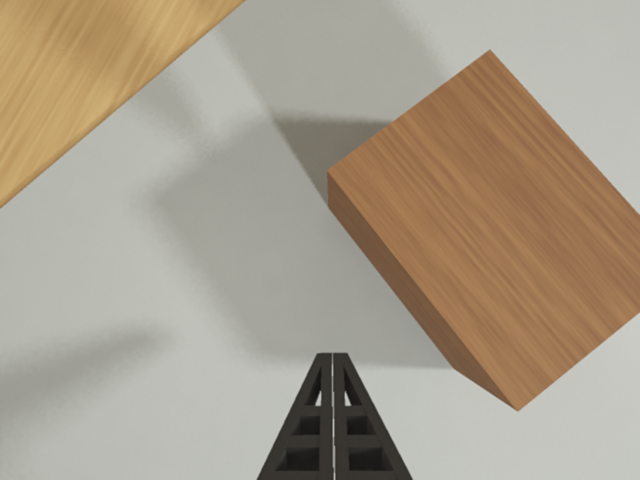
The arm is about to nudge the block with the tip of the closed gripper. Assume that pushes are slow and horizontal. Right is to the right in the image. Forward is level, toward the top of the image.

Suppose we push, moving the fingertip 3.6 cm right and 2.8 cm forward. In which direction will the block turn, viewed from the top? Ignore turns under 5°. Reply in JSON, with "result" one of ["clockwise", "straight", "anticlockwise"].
{"result": "straight"}

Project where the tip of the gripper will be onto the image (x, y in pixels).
(458, 261)

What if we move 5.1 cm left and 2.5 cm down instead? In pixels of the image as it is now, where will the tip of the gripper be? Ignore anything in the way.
(185, 347)

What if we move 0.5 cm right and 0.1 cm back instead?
(348, 366)
